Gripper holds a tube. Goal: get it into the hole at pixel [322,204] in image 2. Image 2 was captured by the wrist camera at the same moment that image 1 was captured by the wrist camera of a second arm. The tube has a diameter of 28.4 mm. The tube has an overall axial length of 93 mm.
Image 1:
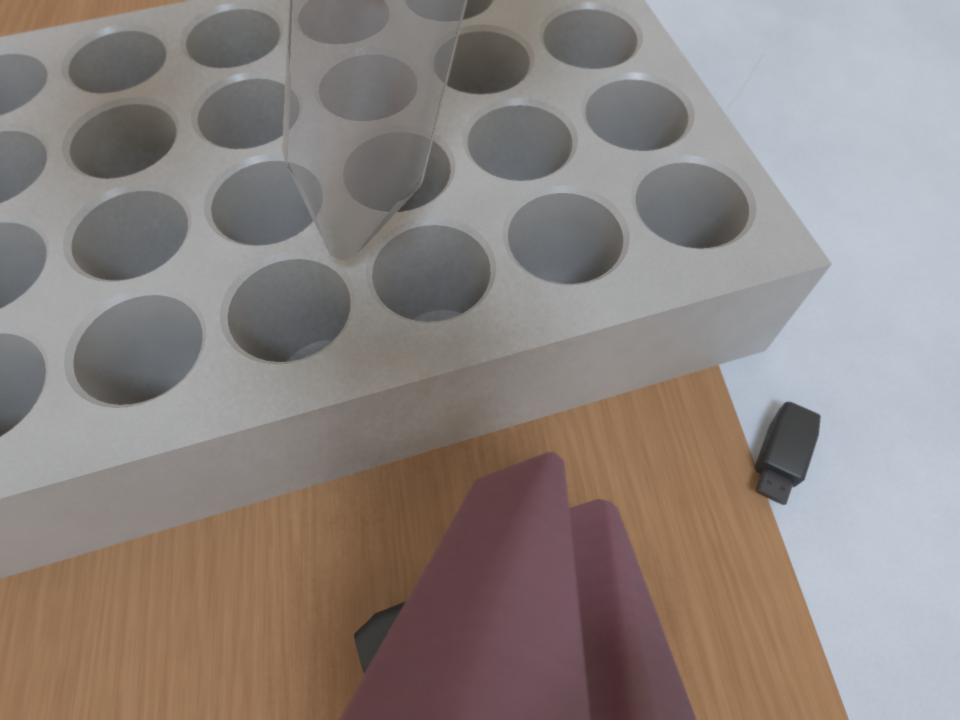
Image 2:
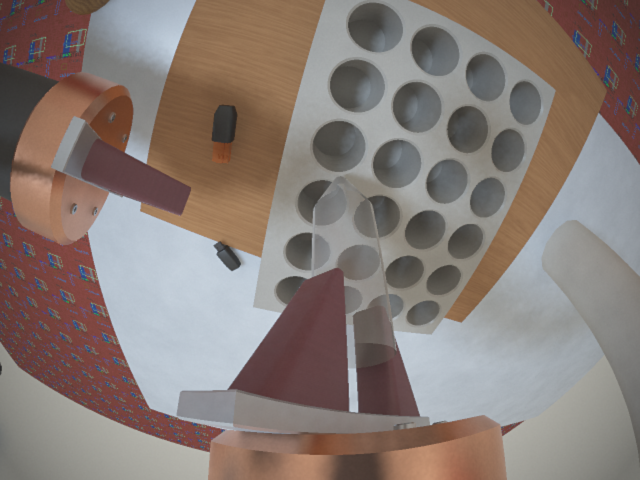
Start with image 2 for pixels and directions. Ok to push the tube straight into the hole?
Not yet. Tilt the tube's rear end 4 degrees right and 18 degrees toward the camera, pivoting on its leading end. Shift the tube 12 mm left and 16 mm away from the camera. Then guide it straight in.
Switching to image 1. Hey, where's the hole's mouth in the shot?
(431, 268)
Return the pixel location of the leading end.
(342, 249)
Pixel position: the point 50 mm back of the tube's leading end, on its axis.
(372, 41)
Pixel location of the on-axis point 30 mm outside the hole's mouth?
(419, 180)
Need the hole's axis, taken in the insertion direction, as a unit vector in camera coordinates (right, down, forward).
[0.01, 0.48, 0.88]
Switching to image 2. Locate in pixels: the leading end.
(340, 181)
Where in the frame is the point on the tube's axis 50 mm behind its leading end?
(346, 255)
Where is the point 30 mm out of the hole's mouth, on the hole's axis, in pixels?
(323, 228)
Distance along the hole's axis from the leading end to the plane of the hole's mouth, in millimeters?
10 mm
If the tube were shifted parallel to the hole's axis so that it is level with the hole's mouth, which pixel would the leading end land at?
(338, 176)
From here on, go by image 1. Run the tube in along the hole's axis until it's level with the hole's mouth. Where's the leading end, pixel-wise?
(350, 273)
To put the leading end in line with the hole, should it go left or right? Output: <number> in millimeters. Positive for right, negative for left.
19
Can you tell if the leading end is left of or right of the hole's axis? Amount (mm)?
Left, 19 mm
